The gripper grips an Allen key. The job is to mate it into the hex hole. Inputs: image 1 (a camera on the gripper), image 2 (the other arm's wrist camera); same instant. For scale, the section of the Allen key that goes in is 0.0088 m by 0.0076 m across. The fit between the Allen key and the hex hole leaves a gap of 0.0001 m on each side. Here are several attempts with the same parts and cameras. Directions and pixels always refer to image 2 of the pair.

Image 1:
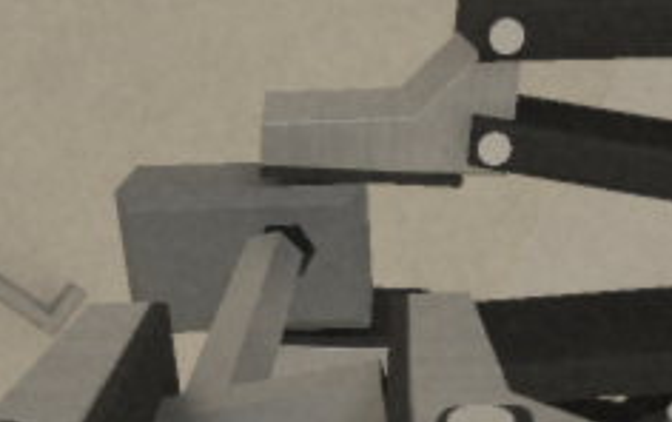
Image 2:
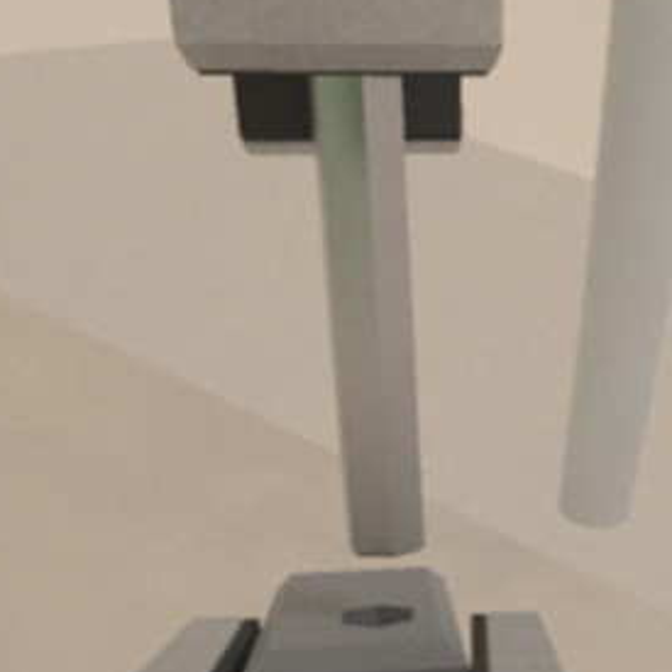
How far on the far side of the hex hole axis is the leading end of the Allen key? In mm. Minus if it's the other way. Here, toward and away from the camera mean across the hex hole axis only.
0.9
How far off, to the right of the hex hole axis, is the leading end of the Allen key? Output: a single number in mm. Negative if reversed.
1.4
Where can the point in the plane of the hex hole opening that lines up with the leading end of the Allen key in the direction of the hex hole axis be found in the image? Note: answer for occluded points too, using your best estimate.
[390, 612]
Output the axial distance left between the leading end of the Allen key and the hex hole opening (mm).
7.0 mm

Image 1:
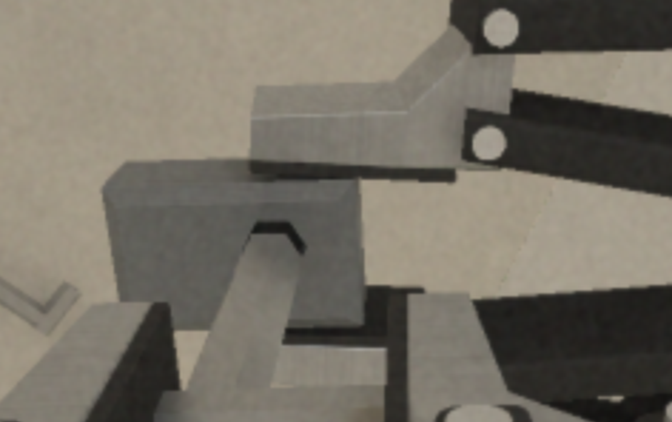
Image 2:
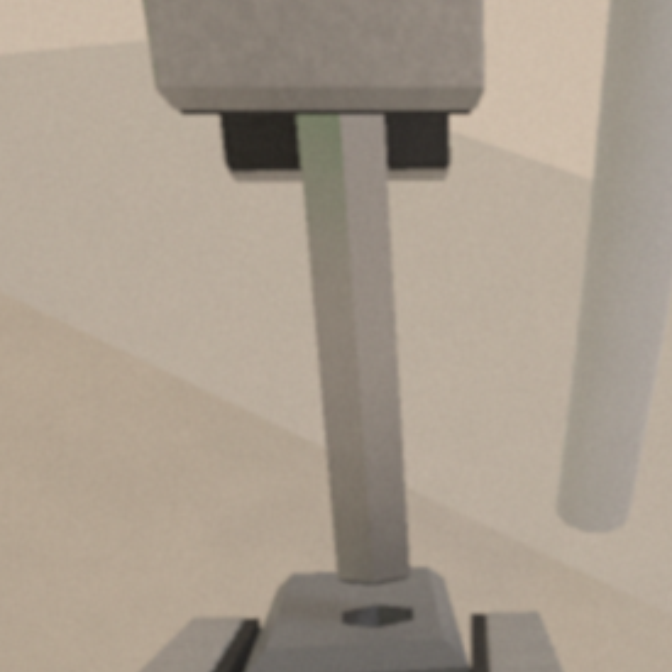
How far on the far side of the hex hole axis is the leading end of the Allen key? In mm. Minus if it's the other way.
0.0
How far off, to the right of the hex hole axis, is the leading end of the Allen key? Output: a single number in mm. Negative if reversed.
0.0
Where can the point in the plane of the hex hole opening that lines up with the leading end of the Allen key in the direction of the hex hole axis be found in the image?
[377, 615]
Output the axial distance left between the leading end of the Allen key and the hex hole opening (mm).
4.3 mm
